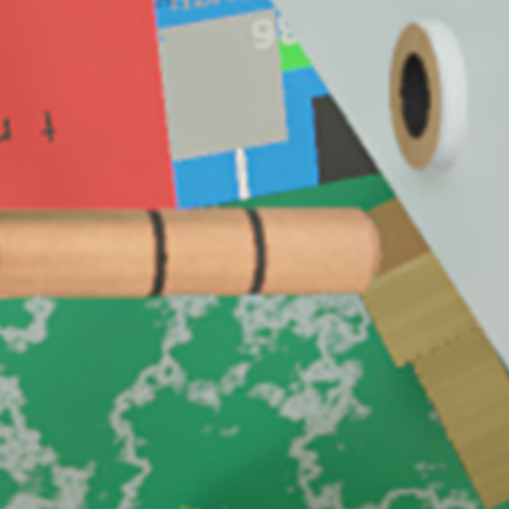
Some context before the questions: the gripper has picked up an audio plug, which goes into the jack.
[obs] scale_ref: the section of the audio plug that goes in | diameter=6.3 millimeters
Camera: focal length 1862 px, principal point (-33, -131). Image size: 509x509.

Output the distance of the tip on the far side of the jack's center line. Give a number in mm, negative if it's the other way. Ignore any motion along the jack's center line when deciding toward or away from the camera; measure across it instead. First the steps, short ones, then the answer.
Tip at (369, 250), jack at (415, 95)
Gap along the axis ≈ 4.9 mm
Pushed straight in, it lands at (431, 249)
Its miss has a component of 8.9 px toward the camera
Scale that way ≈ 4.74 px/mm
Offset = 8.9 / 4.74 = 1.9 mm
Answer: -1.9
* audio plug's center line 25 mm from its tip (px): (45, 253)
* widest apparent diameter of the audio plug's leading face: 59 px
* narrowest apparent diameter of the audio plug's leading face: 20 px
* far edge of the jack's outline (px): (399, 97)
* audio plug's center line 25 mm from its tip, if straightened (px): (44, 255)
